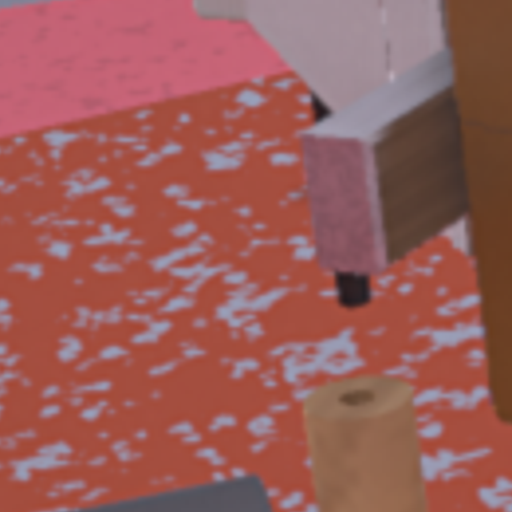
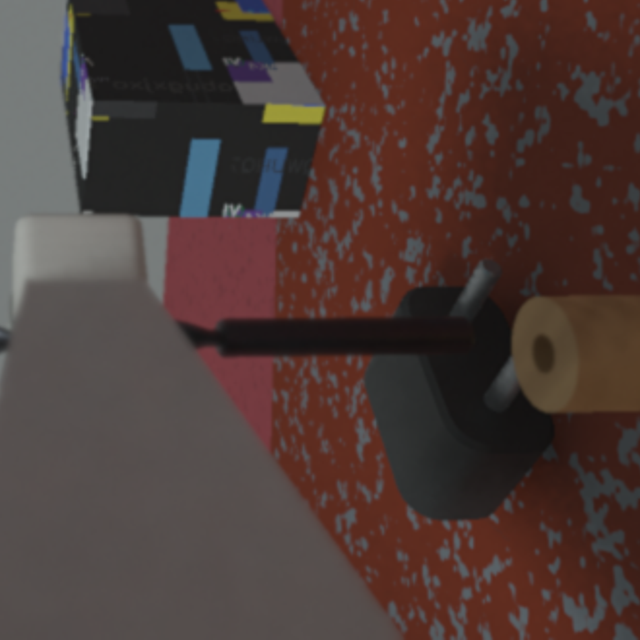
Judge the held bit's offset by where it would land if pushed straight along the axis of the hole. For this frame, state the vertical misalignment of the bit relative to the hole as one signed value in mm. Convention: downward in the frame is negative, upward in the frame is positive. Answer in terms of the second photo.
+1.7 mm
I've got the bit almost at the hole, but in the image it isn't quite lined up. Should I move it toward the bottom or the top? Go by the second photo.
bottom
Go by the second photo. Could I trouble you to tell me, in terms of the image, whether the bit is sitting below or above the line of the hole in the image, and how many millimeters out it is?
Above, 1.7 mm
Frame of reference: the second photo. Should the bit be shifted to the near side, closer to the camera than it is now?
No
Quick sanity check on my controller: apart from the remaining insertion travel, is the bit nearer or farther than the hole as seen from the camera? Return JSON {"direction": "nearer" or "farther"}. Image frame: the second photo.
{"direction": "nearer"}
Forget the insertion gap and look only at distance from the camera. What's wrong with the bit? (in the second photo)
Too close to the camera.
